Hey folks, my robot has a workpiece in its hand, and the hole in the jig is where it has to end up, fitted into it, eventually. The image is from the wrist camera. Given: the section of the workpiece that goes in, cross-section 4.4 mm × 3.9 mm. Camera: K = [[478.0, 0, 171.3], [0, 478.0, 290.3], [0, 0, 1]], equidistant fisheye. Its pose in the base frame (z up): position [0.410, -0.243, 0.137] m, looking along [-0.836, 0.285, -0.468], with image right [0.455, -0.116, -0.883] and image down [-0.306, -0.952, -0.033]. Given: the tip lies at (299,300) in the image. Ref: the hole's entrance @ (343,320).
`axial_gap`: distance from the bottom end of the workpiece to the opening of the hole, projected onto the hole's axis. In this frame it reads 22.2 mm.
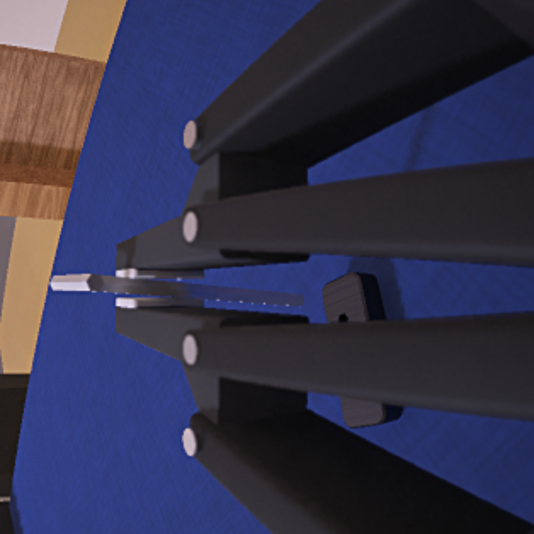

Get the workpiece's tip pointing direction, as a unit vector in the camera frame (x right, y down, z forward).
[0.84, 0.07, 0.54]
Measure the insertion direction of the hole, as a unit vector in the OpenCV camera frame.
[0.88, 0.03, 0.47]
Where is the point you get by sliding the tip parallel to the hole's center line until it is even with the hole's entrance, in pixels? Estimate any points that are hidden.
(345,301)
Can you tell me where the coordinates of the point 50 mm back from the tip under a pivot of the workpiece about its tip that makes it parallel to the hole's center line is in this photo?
(156,296)
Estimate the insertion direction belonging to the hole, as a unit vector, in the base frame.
[0.00, 0.00, -1.00]
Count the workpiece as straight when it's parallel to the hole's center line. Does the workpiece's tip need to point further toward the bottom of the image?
No
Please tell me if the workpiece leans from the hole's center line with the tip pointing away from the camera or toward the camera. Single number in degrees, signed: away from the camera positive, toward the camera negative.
5
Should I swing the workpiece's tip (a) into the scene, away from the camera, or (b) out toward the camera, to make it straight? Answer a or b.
b
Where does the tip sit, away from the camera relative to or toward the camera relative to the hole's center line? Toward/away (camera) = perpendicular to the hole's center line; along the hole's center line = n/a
toward
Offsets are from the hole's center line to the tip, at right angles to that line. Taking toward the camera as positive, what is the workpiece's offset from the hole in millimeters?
1.2 mm
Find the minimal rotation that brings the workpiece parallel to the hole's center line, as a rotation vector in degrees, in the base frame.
[1, -5, 0]
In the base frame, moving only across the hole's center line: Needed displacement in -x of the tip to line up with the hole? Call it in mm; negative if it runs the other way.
2.9
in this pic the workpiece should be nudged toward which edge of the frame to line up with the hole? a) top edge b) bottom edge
b
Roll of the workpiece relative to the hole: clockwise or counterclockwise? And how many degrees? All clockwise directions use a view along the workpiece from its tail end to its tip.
Hard to tell from this view: probably between 44° clockwise and 2° clockwise. A closer look or another angle would help.
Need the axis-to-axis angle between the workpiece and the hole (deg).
5°
